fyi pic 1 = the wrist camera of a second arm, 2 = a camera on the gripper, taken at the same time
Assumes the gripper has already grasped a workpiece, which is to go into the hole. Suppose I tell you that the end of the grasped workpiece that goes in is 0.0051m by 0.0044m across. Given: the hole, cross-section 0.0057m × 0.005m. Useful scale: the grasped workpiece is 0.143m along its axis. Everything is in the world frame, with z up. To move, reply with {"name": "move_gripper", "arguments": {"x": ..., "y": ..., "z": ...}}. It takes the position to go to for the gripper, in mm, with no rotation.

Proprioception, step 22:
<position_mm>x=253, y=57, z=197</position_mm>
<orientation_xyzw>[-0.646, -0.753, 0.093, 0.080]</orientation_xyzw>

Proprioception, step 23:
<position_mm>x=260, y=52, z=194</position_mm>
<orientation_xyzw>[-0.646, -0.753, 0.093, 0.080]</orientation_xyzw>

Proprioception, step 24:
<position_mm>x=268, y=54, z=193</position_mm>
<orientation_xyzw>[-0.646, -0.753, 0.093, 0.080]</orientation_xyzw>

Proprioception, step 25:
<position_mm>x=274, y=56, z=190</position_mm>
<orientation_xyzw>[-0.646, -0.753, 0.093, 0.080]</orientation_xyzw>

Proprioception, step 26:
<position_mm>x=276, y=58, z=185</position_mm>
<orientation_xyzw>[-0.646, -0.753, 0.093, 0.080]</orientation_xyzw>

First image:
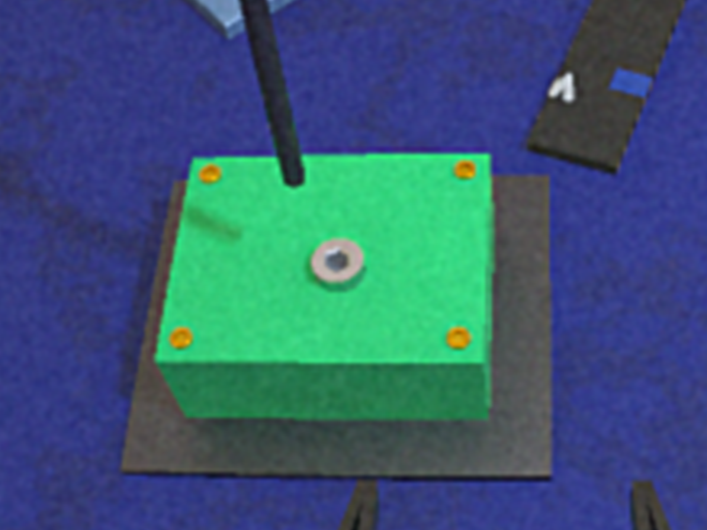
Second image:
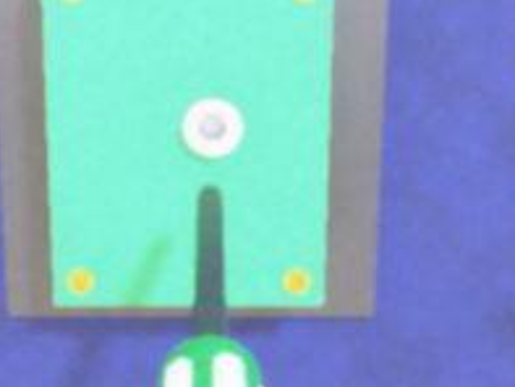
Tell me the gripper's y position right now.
58
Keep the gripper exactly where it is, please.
{"name": "move_gripper", "arguments": {"x": 276, "y": 58, "z": 185}}
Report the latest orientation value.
[-0.646, -0.753, 0.093, 0.080]
